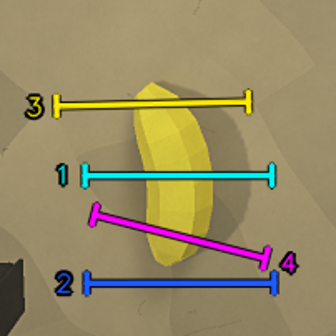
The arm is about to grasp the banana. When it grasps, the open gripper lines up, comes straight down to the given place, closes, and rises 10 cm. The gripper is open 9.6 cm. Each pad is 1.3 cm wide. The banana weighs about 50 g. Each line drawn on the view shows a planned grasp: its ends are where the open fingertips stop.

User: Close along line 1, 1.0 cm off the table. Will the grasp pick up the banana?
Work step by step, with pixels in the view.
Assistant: Open fingertips: (85, 175) and (271, 175)
Way in: clear.
The fingers overlap it by 1.9 cm from their tips.
Width at the pads: 3.4 cm
Once gripped, the pads press on it about 5° from head-on.
Weight: about 50 g
Center of mass: (173, 178), 0.3 cm horizontally from the middle of where it's gripped
The pads can hold that.
Answer: Yes.
